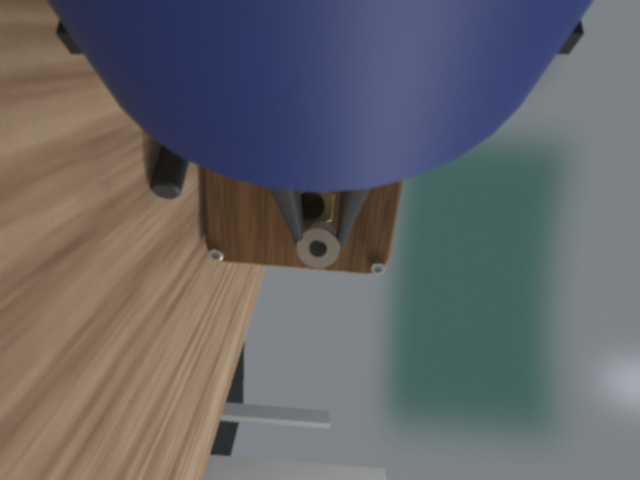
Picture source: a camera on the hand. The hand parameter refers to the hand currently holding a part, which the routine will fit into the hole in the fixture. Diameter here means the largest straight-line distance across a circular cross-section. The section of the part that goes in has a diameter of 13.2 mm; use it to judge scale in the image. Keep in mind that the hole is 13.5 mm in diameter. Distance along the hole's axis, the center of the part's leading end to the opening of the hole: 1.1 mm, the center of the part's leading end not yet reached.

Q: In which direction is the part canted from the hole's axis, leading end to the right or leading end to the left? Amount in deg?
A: 5° right

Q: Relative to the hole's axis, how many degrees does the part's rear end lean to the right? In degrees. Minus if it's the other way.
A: -5

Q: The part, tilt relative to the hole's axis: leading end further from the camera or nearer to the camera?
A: further

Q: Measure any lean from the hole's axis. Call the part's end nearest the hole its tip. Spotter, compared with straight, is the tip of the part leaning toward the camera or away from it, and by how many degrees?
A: Away from the camera, 6°

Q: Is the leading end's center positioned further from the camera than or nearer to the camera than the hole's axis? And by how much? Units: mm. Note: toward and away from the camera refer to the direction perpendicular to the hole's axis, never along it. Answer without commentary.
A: 13.2 mm further
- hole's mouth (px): (309, 205)
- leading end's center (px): (322, 235)
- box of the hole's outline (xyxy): [294, 191, 324, 219]
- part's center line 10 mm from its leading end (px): (319, 242)
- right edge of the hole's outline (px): (324, 207)
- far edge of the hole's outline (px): (308, 219)
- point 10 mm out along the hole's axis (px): (308, 214)
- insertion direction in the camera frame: [0.03, -0.43, 0.90]
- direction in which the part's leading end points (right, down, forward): [0.10, -0.33, 0.94]
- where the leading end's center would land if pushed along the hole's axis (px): (322, 234)
